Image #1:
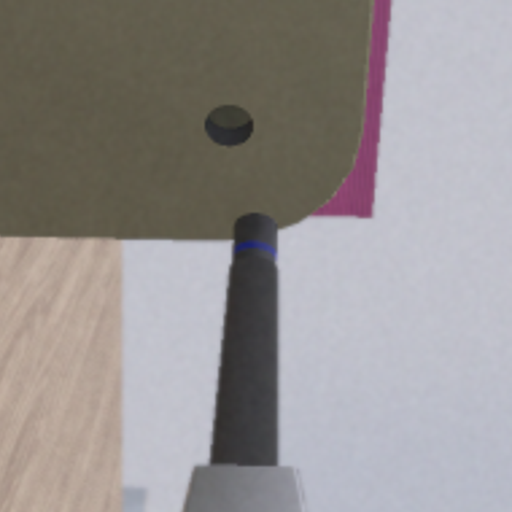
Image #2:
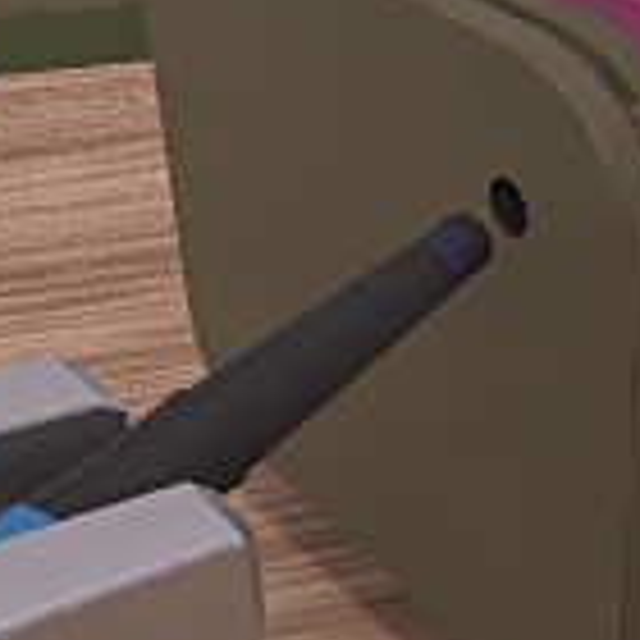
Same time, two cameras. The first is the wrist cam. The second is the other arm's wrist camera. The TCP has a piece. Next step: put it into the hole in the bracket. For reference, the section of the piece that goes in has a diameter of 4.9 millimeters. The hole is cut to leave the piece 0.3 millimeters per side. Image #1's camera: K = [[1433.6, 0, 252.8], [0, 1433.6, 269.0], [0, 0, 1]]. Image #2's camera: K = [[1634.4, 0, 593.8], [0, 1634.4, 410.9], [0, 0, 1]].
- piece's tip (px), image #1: [255, 225]
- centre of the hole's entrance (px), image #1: [229, 125]
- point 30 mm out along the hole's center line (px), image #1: [220, 298]
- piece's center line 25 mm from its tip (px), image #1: [245, 429]
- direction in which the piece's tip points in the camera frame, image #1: [0.04, -0.83, 0.55]
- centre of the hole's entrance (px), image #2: [508, 207]
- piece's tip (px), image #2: [469, 239]
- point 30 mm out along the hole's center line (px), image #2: [200, 325]
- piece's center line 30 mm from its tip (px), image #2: [212, 434]
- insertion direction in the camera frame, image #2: [0.76, -0.37, 0.54]
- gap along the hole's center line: 9.3 mm
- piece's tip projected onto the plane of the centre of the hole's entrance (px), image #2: [559, 204]
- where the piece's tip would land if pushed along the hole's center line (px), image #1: [256, 176]
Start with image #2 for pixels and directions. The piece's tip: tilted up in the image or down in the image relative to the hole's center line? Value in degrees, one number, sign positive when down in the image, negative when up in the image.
-11
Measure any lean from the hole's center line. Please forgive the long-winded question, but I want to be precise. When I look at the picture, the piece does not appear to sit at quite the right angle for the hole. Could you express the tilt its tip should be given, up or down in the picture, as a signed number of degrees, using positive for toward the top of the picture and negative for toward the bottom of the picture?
-11°
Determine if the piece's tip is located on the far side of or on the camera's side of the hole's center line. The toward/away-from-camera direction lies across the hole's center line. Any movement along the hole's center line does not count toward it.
camera's side
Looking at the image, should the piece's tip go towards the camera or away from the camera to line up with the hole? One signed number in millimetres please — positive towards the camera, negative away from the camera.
-7.5
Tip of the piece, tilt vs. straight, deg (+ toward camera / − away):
-14°
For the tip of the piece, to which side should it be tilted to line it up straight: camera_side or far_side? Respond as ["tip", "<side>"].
["tip", "camera_side"]
